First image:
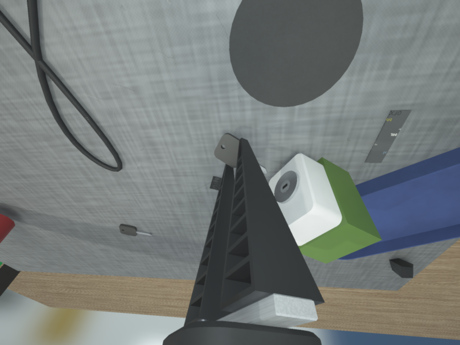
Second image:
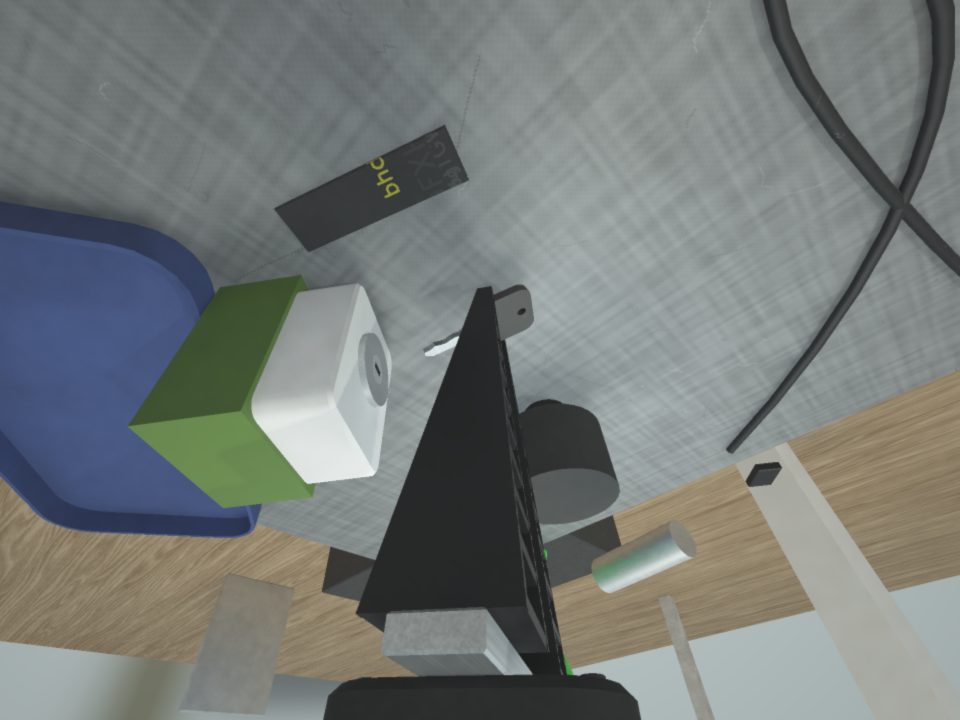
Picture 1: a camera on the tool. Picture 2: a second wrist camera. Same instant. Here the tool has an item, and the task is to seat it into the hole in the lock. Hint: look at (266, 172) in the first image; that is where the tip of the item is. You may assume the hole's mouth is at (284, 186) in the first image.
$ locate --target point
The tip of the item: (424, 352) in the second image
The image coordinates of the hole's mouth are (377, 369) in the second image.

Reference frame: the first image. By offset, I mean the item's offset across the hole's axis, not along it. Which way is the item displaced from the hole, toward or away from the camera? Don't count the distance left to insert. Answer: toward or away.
away

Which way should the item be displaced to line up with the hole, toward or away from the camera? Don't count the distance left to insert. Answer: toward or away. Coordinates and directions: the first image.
toward

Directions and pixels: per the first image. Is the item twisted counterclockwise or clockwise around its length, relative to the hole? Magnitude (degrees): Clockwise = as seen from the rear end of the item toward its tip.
Unclear from this view: somewhere between 1 degree counterclockwise and 35 degrees counterclockwise. I'd look again from closer, or from another side.

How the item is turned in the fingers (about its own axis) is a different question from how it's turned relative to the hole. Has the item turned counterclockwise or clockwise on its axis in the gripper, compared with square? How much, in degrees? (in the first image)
Hard to tell from this view: somewhere between 12 degrees clockwise and 22 degrees counterclockwise. I'd look again from closer, or from another side.

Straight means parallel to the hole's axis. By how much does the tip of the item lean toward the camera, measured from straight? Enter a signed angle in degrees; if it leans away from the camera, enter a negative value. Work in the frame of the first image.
18°

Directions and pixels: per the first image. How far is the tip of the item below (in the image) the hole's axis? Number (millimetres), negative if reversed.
-3.6

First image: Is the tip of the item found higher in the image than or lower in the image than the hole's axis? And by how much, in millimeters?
Higher, 3.6 mm

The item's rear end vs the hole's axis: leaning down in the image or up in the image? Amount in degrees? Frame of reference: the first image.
Up, 5 degrees

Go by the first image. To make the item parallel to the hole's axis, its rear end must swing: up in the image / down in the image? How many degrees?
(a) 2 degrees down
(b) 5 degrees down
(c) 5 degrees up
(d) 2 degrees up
b

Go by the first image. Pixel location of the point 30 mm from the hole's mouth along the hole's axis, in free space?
(257, 172)

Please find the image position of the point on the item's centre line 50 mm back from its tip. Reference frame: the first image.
(219, 143)

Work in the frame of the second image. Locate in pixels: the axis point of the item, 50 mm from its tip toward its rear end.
(529, 304)

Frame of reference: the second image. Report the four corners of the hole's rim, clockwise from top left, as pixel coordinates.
(375, 361), (380, 372), (379, 377), (374, 366)

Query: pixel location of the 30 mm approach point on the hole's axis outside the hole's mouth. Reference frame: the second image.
(448, 359)

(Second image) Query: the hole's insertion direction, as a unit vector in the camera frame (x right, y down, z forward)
[-0.99, 0.14, 0.06]

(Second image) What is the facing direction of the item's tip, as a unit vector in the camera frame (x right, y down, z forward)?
[-0.91, 0.42, -0.08]

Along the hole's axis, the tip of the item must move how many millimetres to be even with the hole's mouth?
19.7 mm

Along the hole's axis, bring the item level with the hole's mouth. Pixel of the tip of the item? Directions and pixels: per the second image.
(379, 358)

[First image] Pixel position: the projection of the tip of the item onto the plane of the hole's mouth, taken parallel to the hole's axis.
(284, 181)
